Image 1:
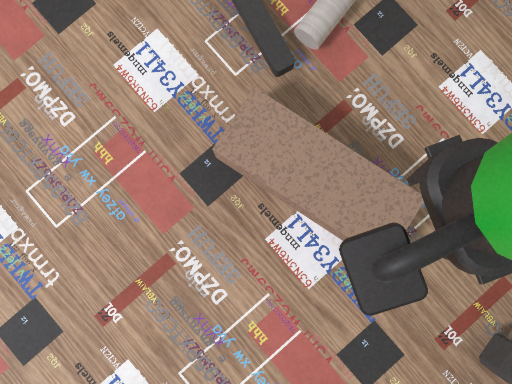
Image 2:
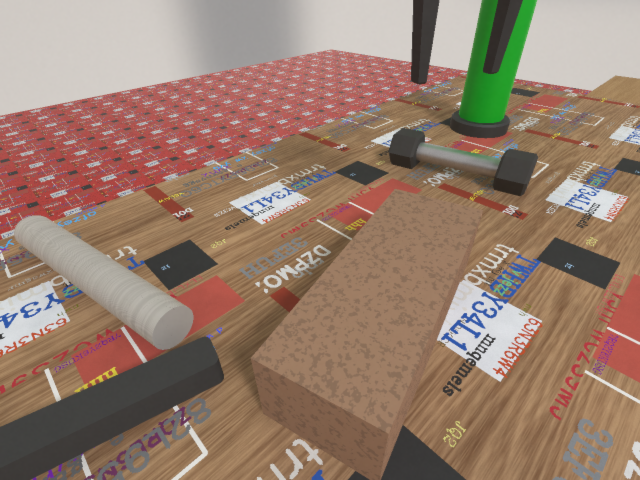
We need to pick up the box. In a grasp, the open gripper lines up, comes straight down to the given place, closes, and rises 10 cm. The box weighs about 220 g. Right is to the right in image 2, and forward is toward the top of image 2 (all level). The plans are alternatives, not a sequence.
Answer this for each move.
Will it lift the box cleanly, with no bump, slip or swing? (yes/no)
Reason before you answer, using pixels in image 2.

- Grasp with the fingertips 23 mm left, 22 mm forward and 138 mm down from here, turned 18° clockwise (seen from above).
Open fingertips: [366, 230] and [421, 226]
Their height above the table: 20 mm
Way in: clear.
The fingers overlap it by 37 mm from their tips.
They meet a corner or a slope.
That's too steep for friction to hold.
Answer: no

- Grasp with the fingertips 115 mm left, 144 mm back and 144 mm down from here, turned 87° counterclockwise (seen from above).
Open fingertips: [271, 364] and [296, 444]
Their height above the table: 14 mm
Way in: clear.
The fingers overlap it by 43 mm from their tips.
They meet a corner or a slope.
That's too steep for friction to hold.
Answer: no
